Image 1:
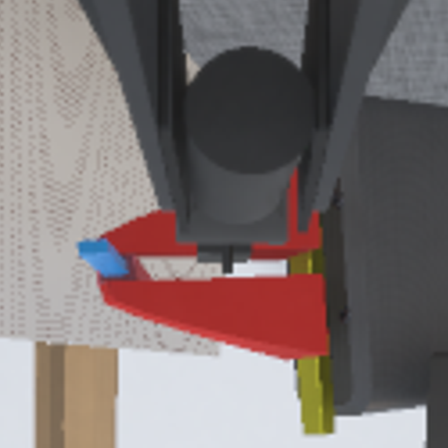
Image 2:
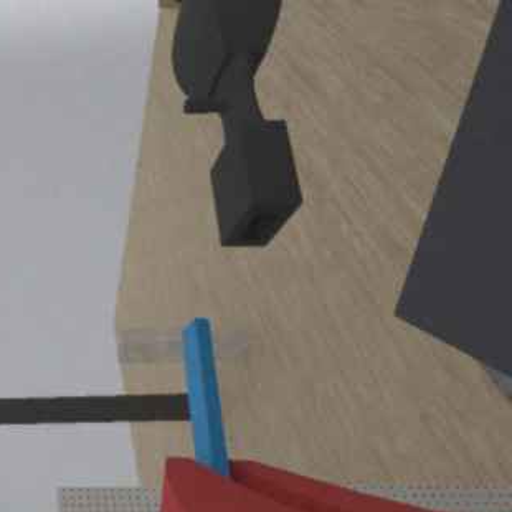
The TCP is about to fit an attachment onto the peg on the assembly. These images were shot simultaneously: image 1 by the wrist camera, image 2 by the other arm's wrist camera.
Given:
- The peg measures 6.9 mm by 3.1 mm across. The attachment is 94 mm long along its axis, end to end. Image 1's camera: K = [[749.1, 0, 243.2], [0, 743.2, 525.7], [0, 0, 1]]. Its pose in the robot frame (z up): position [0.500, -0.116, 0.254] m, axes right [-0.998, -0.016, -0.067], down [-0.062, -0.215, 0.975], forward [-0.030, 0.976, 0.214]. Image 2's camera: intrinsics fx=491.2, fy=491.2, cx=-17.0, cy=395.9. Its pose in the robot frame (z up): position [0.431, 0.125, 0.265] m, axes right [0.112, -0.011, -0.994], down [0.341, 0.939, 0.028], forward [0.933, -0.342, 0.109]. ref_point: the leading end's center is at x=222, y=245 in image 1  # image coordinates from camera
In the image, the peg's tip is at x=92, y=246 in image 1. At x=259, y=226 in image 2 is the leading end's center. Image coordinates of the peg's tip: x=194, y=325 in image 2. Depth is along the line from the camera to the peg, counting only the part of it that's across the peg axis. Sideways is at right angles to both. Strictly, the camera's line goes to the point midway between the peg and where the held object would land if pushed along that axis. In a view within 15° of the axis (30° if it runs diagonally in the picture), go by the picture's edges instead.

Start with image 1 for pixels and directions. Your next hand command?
Swing the attachment's back end 2 degrees left, pivoting on its leading end. Turn it 5 degrees counterclockwise, as seen from its back end. Shift the attachment 31 mm left. Then guide it straight on.
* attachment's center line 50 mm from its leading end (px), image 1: x=232, y=198
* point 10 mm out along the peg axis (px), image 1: x=84, y=238
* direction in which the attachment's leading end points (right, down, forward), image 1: [-0.06, -0.21, 0.98]
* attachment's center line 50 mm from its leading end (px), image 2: x=220, y=11
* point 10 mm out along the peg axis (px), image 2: x=190, y=287
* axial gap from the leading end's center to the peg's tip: 2 mm
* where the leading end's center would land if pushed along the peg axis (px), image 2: x=261, y=237
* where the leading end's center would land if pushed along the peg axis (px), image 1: x=222, y=247
